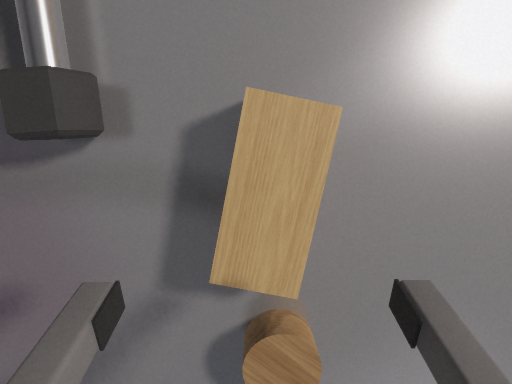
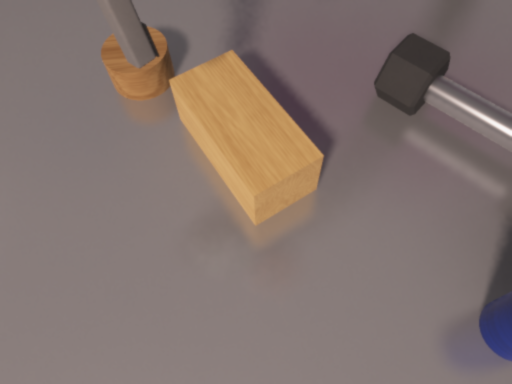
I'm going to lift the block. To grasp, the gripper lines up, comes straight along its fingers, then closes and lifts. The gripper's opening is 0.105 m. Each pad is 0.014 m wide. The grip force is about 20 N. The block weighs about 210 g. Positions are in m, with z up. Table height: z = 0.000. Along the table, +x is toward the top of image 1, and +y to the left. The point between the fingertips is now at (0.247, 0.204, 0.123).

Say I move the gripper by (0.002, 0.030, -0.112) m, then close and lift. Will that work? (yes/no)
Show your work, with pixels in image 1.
Open fingertips: (144, 220) and (285, 219)
Their height above the table: 0.011 m
Way in: a finger hits the block at (291, 259).
Answer: no

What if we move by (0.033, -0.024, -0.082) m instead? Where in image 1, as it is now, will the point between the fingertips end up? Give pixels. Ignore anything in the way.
(294, 183)

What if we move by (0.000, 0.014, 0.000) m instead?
(221, 293)

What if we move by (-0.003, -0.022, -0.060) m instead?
(294, 248)

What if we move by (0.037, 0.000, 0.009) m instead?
(257, 205)

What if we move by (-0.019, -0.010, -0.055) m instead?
(273, 278)

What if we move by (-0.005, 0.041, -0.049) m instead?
(181, 260)

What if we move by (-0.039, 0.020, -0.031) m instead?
(217, 337)

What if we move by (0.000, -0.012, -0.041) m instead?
(278, 255)
